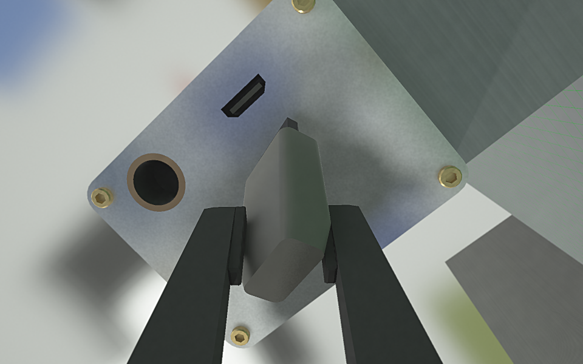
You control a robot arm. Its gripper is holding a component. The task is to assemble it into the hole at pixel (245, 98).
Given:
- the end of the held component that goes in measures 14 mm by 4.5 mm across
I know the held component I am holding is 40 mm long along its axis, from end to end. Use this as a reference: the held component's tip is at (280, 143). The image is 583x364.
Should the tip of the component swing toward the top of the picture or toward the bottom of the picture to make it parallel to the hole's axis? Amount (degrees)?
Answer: 23 deg down
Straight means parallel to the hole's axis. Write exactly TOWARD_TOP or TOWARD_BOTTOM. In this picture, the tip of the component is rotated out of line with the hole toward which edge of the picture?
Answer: TOWARD_TOP
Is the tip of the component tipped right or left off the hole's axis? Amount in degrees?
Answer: 6 deg left
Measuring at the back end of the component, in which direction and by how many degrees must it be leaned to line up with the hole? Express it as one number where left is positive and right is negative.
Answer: +6°
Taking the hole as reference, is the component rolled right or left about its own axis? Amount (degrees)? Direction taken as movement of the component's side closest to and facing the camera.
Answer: 17 deg left
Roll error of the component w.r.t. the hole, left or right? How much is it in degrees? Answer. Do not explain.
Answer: 17 deg left
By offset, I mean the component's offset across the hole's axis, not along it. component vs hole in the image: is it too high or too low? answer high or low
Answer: low
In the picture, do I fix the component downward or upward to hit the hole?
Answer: Fix it upward in the picture.
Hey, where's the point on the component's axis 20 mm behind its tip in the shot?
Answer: (281, 195)
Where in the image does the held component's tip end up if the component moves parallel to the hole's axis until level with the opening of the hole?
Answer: (285, 136)
